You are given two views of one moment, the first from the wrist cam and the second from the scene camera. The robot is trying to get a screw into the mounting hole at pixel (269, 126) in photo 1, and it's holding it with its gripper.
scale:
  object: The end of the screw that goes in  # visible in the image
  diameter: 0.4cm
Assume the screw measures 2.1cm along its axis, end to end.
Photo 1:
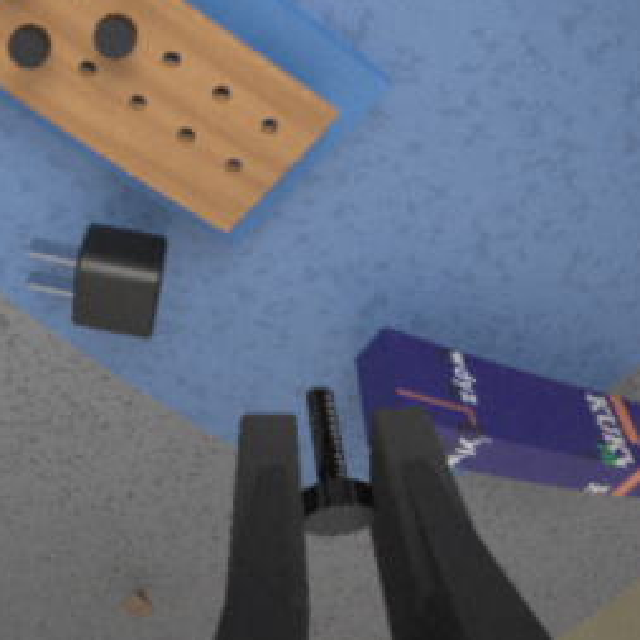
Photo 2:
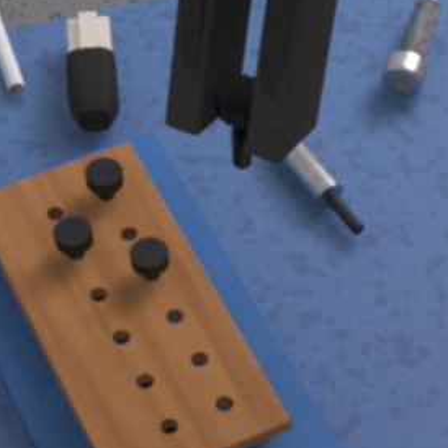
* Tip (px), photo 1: (319, 393)
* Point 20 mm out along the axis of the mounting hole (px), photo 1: (271, 172)
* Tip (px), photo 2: (242, 161)
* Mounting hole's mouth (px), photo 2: (224, 403)
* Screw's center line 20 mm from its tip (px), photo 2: (240, 96)
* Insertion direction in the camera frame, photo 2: [-0.02, 0.52, 0.86]
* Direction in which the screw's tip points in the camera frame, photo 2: [-0.04, 0.44, 0.90]
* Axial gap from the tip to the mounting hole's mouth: 85 mm
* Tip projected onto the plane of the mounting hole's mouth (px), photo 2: (252, 398)
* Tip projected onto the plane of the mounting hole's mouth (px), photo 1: (292, 110)
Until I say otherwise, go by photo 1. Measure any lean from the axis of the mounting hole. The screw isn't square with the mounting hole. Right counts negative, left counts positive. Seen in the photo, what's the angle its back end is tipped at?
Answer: -3°
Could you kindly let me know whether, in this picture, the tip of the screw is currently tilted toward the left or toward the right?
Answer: The tip is tilted toward the left.
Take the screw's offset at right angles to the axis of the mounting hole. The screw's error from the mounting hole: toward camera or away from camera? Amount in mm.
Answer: Toward camera, 4 mm.
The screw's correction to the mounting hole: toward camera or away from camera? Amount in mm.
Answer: Away from camera, 4 mm.
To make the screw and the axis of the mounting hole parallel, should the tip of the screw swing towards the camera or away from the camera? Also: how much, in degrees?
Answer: Away, 4°
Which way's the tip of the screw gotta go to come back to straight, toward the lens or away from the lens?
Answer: Away
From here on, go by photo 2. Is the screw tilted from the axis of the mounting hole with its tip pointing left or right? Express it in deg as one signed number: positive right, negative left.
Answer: -1
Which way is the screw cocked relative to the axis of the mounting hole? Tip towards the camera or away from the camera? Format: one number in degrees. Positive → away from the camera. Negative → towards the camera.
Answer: 5
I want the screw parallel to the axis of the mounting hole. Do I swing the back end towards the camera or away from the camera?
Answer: Away
